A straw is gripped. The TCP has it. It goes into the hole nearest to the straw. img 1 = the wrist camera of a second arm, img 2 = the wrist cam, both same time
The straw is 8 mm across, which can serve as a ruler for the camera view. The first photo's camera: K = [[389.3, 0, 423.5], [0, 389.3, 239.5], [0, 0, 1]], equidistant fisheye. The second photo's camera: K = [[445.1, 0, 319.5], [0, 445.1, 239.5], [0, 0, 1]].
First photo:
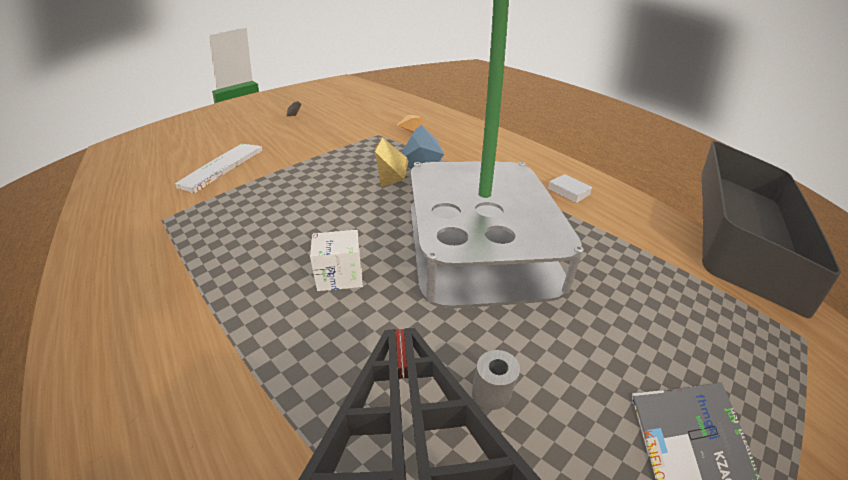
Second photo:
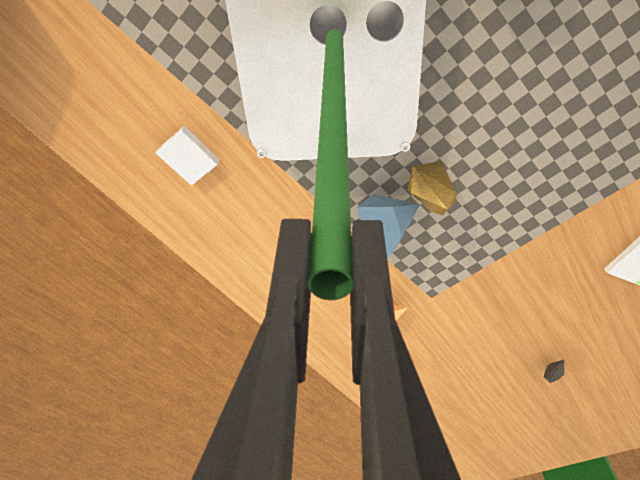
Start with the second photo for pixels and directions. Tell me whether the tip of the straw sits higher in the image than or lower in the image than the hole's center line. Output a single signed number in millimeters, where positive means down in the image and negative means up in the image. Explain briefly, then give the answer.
Leading end at (334, 38), hole at (328, 25)
Gap along the axis ≈ 8.1 mm
Pushed straight in, it lands at (334, 33)
Its miss has a component of 8.5 px down in the image
Scale that way ≈ 2.27 px/mm
Offset = 8.5 / 2.27 = 3.7 mm
Final answer: 3.7
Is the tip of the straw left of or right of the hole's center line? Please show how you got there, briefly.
Leading end at (334, 38), hole at (328, 25)
Gap along the axis ≈ 8.1 mm
Pushed straight in, it lands at (334, 33)
Its miss has a component of 6.7 px right
Scale that way ≈ 2.11 px/mm
Offset = 6.7 / 2.11 = 3.2 mm
Final answer: right
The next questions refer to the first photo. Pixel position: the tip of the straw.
(484, 194)
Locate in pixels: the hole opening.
(489, 209)
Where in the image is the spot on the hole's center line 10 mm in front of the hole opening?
(491, 195)
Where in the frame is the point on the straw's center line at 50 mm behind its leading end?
(492, 115)
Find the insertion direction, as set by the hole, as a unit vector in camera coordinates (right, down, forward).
[-0.02, 0.81, 0.59]
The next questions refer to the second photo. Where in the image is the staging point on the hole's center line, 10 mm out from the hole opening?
(327, 30)
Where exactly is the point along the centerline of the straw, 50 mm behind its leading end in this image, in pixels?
(334, 74)
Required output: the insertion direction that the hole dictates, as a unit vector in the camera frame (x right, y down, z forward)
[0.03, -0.62, 0.78]
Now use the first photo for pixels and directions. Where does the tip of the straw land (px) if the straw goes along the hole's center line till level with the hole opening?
(483, 206)
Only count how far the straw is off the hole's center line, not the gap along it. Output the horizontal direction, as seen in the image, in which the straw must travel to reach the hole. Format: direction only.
right
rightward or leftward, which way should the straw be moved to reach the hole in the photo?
rightward
